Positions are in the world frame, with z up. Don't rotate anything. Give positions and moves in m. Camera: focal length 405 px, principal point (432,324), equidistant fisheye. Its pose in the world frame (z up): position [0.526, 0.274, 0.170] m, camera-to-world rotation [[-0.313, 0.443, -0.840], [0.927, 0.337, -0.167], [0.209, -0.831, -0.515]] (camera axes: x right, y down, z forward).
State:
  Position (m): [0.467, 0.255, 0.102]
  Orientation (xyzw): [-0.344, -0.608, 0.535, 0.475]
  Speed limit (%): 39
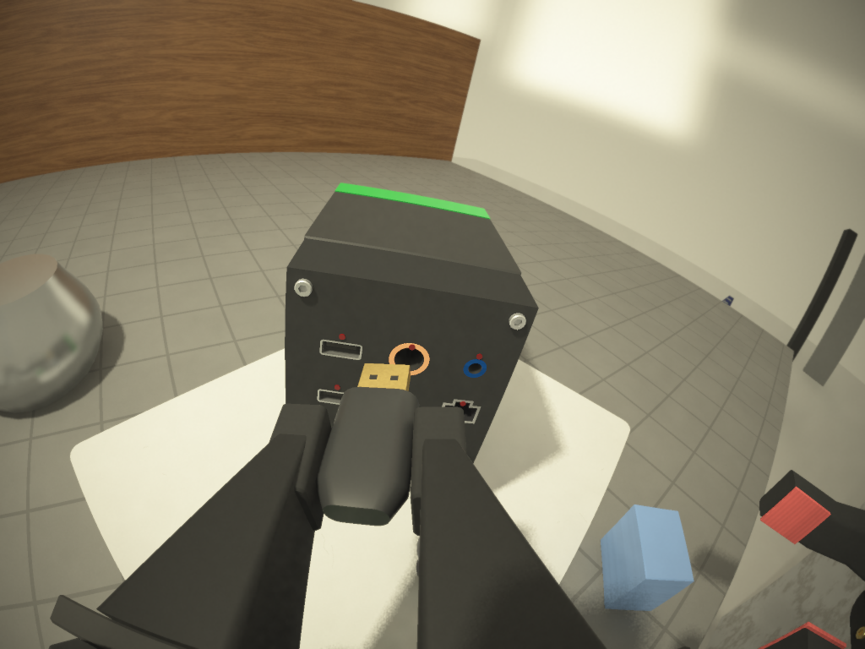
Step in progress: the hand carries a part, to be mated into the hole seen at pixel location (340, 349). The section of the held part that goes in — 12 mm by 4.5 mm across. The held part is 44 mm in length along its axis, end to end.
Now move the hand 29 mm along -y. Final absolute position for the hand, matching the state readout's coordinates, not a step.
[0.467, 0.226, 0.102]
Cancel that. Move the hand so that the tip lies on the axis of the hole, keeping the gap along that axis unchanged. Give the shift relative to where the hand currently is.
[0.005, -0.013, -0.011]
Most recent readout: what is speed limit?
39%
